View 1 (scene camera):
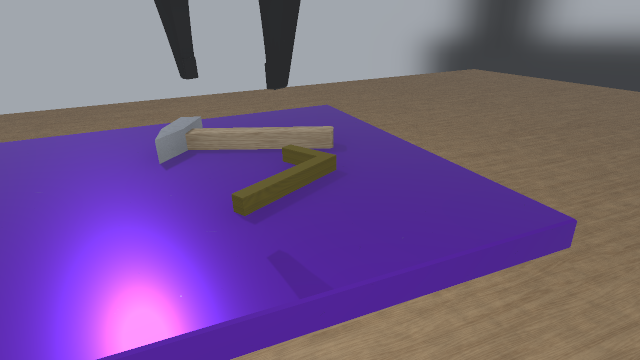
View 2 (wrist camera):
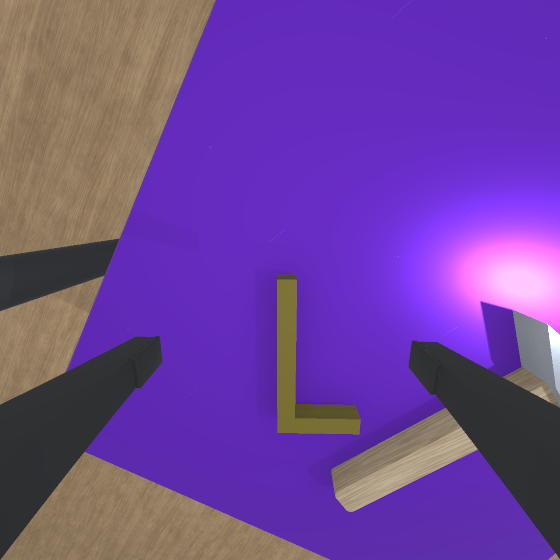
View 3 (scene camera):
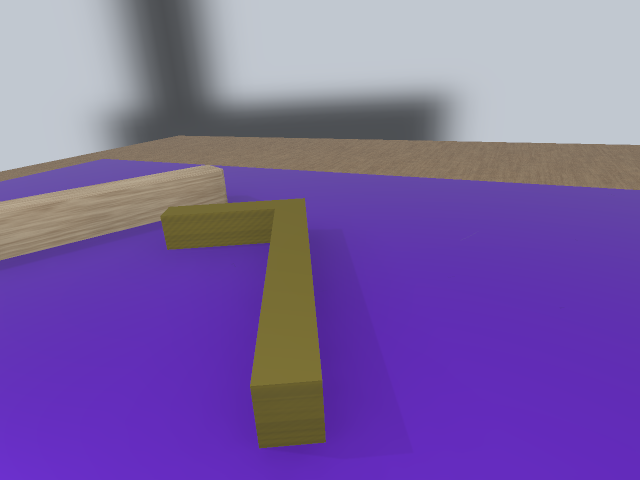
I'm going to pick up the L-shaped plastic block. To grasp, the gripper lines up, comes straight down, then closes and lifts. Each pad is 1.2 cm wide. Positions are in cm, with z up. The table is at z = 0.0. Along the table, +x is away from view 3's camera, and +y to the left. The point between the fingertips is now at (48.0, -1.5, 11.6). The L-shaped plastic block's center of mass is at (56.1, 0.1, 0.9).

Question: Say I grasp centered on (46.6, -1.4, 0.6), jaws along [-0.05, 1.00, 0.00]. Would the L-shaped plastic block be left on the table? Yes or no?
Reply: Yes
